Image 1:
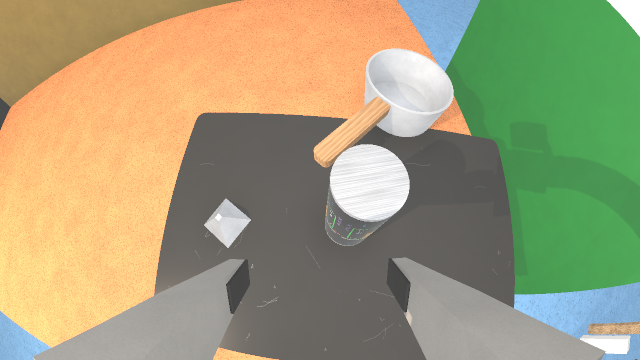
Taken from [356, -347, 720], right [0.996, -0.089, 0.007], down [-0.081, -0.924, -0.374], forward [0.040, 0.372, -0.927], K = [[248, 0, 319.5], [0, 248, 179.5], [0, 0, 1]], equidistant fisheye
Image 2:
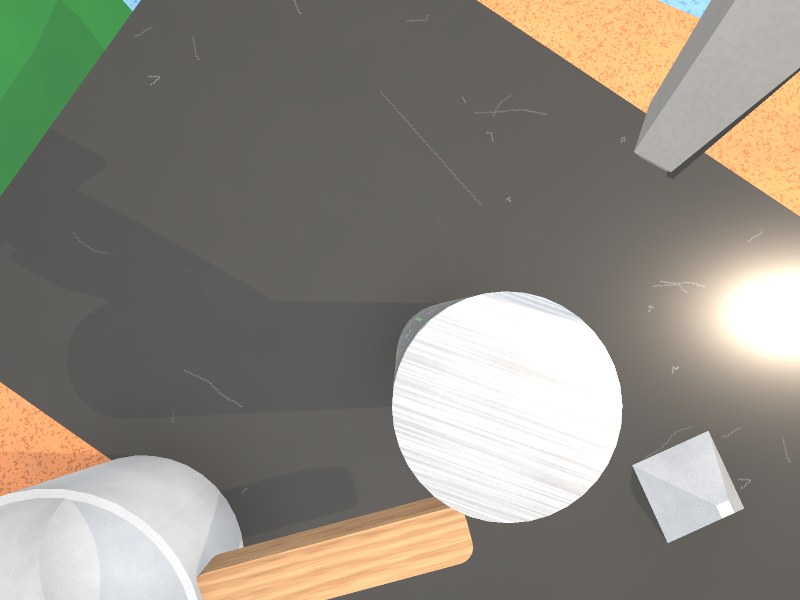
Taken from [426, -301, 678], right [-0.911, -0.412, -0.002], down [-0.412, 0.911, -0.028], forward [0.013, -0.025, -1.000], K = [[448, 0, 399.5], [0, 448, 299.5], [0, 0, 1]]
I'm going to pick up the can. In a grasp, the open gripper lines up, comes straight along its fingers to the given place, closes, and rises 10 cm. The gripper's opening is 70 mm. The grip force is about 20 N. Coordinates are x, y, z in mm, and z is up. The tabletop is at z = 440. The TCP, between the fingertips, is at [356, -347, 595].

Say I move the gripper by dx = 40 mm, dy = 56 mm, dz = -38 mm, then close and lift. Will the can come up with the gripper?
Yes.
